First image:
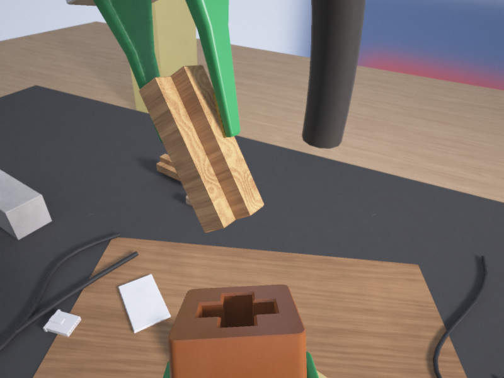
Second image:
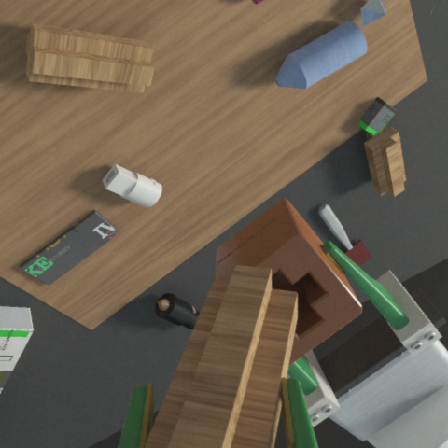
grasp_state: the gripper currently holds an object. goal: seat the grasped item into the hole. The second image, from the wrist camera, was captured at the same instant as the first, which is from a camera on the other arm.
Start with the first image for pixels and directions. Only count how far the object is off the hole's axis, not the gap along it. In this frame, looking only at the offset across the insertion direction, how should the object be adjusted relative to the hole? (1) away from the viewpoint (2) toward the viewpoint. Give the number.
2

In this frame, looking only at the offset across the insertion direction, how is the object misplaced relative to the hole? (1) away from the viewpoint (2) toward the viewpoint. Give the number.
1

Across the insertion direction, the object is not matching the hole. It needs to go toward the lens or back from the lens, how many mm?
Toward the lens, 25 mm.

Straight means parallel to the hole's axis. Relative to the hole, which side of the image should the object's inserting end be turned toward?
Left

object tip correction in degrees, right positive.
-22

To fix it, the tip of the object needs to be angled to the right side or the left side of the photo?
It needs to be angled to the left side.
